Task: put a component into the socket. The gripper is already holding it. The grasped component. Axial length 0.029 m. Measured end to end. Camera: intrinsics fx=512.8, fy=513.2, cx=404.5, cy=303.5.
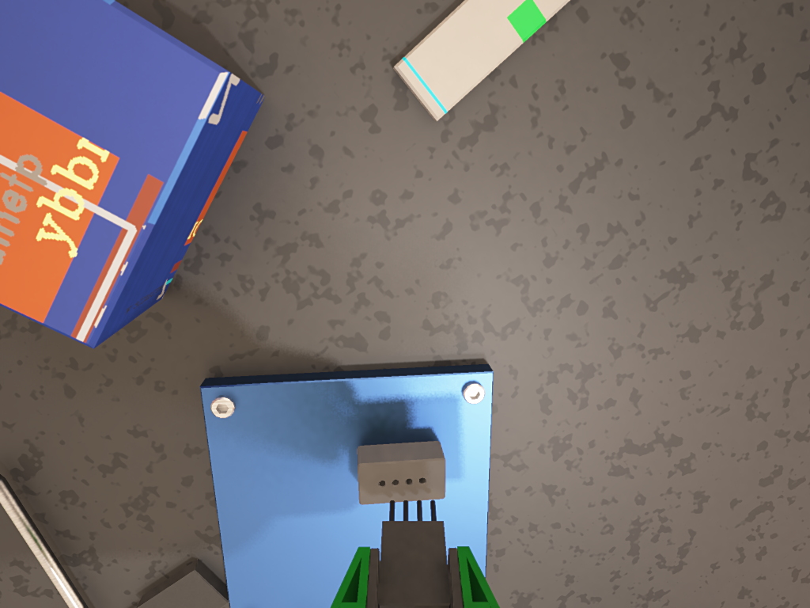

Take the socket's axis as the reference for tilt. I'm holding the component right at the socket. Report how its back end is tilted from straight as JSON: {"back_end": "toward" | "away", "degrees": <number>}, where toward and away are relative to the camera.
{"back_end": "away", "degrees": 8.3}

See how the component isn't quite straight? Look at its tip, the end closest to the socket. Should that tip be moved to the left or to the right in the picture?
Left

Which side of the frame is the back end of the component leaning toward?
Left

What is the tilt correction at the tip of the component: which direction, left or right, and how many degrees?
Left, 6.5°

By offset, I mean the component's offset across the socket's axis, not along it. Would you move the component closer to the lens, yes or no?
Yes

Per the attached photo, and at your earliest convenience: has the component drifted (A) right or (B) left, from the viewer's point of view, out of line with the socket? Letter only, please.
A

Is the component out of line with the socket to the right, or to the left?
right
